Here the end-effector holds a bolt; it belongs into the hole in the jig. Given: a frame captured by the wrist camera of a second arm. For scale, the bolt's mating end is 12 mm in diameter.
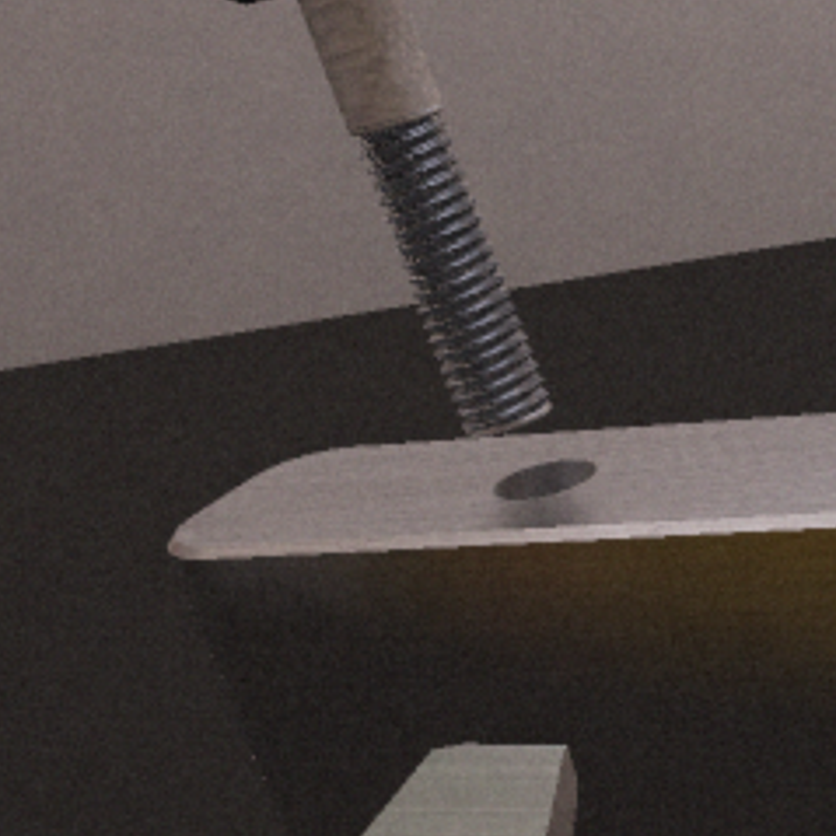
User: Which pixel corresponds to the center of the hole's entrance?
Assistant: [544, 479]
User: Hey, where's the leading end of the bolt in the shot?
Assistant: [509, 421]
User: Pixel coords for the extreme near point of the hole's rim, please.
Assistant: [549, 495]
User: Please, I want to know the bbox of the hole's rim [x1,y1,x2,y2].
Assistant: [493, 459, 596, 499]
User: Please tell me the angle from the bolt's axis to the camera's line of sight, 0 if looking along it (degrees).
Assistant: 78
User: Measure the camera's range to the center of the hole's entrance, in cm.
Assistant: 23.0 cm
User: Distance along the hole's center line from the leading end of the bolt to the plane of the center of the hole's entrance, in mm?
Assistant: 6.8 mm
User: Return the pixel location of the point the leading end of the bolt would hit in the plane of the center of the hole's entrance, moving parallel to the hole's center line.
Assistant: [524, 469]
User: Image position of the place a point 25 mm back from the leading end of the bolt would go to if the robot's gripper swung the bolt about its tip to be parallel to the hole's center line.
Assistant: [452, 229]
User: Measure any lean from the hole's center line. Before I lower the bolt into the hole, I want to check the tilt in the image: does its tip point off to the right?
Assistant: Yes
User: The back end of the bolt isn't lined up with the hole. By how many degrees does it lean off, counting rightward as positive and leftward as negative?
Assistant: -4°
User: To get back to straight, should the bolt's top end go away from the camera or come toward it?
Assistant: Toward
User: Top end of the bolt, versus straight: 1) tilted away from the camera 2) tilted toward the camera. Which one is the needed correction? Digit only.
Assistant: 2
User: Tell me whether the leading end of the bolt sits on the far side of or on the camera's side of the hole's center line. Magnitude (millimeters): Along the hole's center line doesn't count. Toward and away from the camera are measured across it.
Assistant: 6.1 mm to the far side
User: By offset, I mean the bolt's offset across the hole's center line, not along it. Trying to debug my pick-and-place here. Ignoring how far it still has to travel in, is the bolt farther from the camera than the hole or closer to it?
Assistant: Farther
